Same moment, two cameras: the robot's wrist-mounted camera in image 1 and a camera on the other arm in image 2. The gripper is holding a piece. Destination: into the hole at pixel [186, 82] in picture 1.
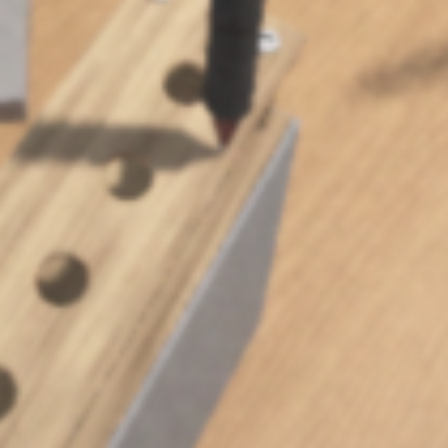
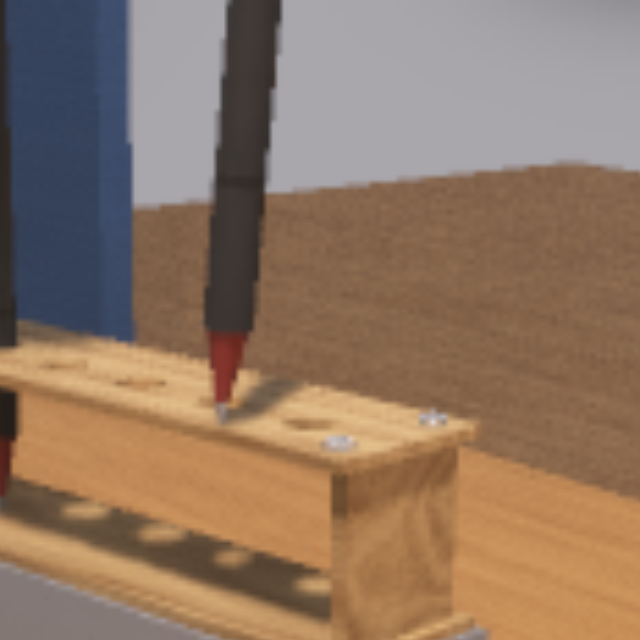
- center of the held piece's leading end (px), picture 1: (223, 152)
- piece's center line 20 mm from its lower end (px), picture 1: (229, 85)
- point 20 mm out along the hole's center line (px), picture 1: (188, 22)
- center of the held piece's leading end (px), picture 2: (220, 425)
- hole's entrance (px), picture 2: (310, 422)
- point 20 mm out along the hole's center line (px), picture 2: (311, 297)
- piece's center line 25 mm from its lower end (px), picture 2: (233, 268)
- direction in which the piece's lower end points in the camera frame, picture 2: [-0.08, 0.94, 0.34]
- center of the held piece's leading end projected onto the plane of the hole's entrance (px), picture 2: (220, 426)
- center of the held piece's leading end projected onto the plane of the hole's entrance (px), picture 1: (223, 153)

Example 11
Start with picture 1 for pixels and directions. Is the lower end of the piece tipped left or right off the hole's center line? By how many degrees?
0 deg

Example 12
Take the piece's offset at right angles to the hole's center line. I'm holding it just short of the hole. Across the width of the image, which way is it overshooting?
To the right.

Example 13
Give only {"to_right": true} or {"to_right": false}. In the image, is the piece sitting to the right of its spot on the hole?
{"to_right": true}

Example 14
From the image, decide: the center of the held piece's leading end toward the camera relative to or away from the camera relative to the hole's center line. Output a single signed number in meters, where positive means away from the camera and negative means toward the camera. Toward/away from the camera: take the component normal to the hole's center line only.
-0.013

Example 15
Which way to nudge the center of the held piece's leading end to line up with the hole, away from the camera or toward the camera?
away

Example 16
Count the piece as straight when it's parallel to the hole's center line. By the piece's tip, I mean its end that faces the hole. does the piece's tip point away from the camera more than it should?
no

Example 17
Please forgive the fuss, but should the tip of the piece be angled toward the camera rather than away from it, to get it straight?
No
